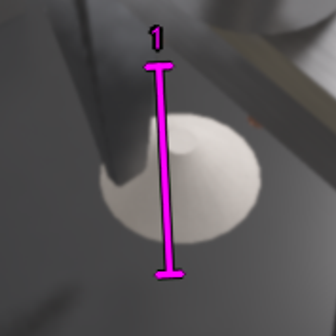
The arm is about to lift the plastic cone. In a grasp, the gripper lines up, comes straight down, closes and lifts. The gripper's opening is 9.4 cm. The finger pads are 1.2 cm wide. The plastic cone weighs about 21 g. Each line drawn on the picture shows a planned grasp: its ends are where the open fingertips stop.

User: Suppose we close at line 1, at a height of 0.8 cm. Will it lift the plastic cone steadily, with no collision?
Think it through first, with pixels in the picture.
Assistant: Open fingertips: [158, 66] and [169, 274]
Way in: clear.
The fingers overlap it by 1.3 cm from their tips.
They meet a corner or a slope.
That's too steep for friction to hold.
Answer: No.
